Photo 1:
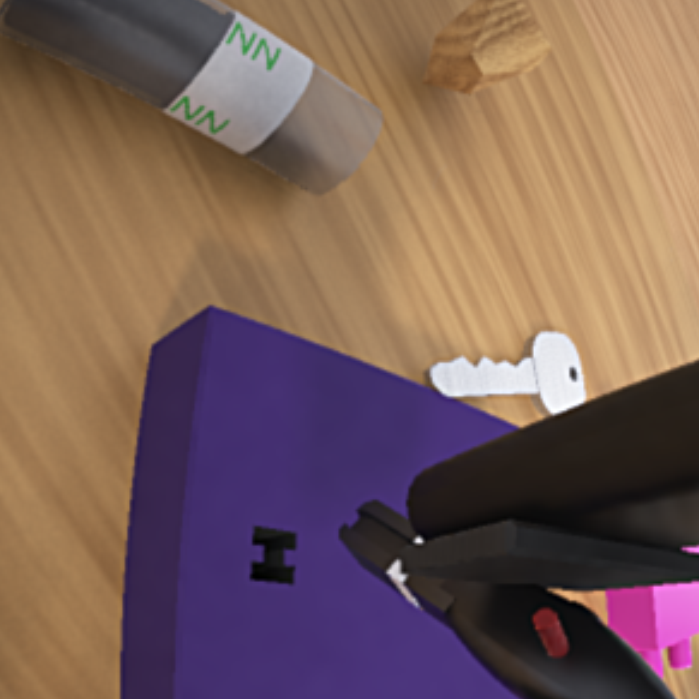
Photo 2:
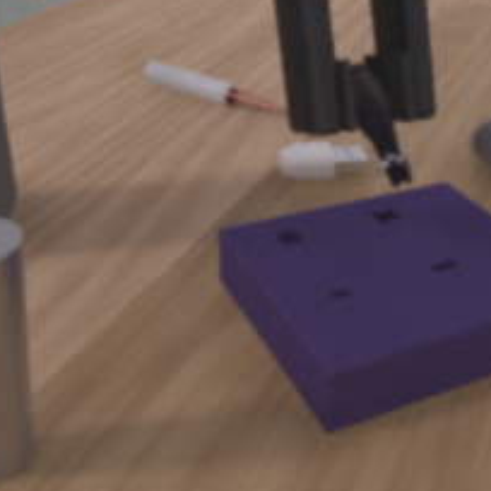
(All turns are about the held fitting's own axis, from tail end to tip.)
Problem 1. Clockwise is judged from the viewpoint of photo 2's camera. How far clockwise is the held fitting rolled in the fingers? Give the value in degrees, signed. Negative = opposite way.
26.4

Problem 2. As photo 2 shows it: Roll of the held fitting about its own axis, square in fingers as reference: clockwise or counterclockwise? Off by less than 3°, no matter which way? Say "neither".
Clockwise

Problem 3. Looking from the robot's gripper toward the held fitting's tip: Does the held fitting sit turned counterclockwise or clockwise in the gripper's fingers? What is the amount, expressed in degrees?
Clockwise, 26.4°

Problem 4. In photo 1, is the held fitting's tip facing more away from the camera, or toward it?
Away
